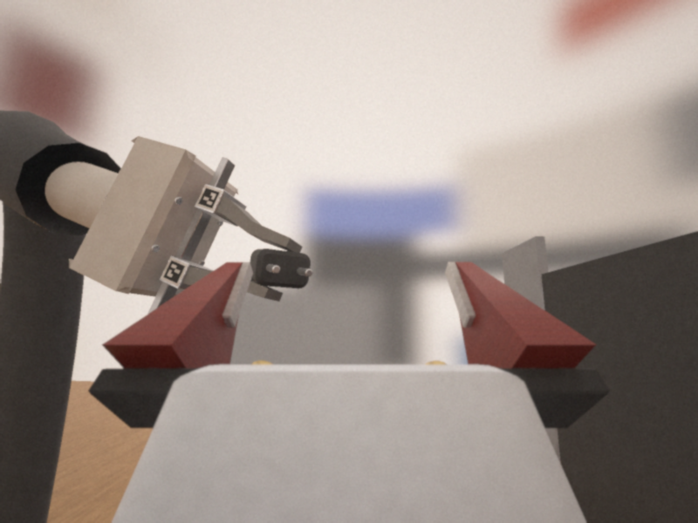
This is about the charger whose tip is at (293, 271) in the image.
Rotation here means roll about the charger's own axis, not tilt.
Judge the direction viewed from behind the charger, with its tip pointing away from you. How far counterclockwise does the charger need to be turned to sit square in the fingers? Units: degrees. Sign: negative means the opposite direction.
16
